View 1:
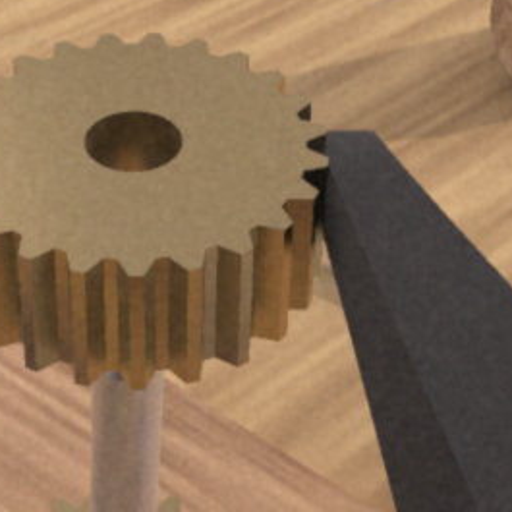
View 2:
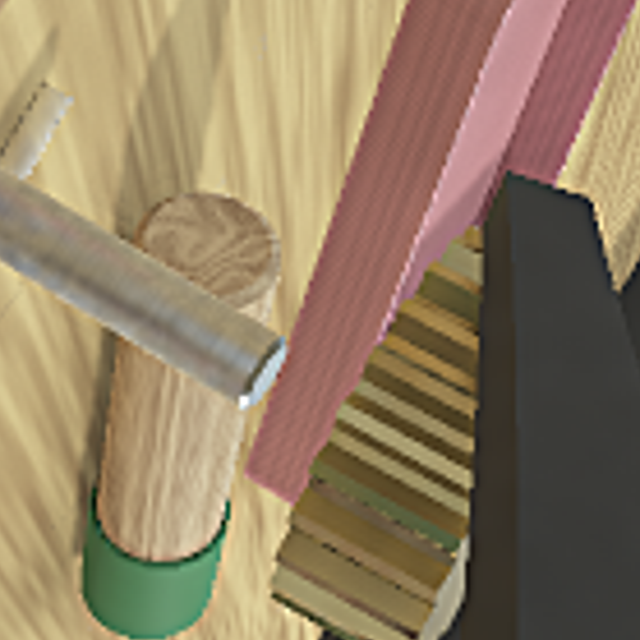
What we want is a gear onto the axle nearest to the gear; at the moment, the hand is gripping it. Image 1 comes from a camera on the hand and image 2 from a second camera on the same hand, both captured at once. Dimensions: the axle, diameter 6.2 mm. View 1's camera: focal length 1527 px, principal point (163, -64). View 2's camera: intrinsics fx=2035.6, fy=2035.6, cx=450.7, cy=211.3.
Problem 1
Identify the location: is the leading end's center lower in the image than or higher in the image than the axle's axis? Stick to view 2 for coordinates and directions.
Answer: Higher
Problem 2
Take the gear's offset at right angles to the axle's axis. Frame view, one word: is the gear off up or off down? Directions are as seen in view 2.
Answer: up
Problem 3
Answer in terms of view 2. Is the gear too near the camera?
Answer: No
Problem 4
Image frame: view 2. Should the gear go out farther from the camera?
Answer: No
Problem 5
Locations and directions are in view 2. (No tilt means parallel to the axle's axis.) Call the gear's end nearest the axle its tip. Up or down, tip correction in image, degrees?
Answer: Up 2°
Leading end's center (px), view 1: (134, 248)
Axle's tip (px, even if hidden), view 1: (129, 349)
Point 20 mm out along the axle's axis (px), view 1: (135, 168)
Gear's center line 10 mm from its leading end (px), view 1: (133, 155)
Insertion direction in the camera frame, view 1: [-0.04, 0.85, 0.52]
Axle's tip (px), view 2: (267, 376)
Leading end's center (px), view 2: (377, 411)
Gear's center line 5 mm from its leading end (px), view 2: (436, 443)
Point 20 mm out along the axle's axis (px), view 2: (499, 517)
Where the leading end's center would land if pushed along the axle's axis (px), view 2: (289, 358)
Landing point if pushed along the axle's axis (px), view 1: (132, 316)
